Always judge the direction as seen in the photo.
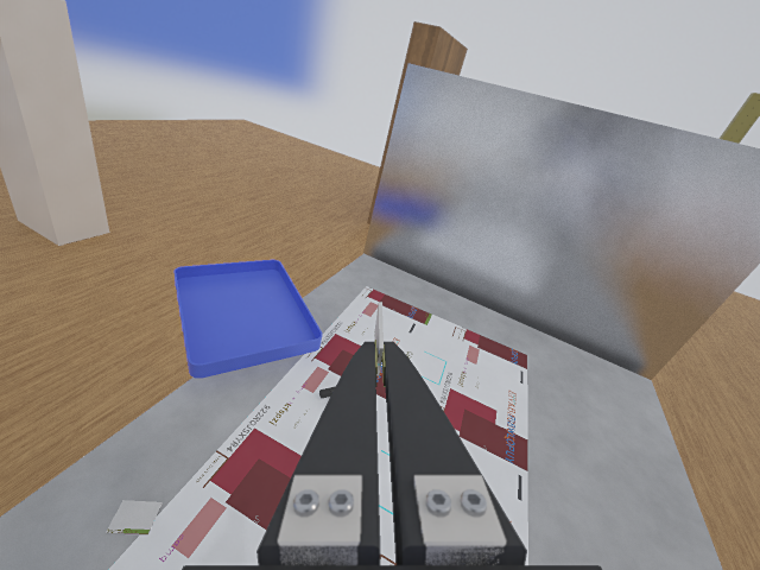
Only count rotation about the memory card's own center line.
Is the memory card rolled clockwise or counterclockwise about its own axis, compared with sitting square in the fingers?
clockwise

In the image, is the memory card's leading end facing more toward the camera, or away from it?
away

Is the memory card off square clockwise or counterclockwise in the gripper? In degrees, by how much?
5° clockwise
